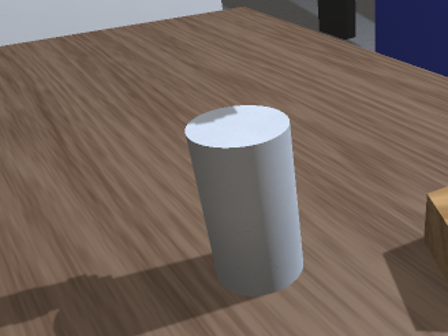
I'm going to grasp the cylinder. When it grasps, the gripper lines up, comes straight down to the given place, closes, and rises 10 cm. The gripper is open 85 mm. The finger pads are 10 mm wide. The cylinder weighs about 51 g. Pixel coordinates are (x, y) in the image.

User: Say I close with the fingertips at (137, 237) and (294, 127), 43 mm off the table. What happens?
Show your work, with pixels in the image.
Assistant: Way in: clear.
The fingers overlap it by 19 mm from their tips.
Width at the pads: 33 mm
Once gripped, the pads press on it about 5° from head-on.
Weight: about 51 g
Center of mass: (250, 202), 5 mm horizontally from the middle of where it's gripped
The pads can hold that.
Answer: It's held firmly, and lifts cleanly.
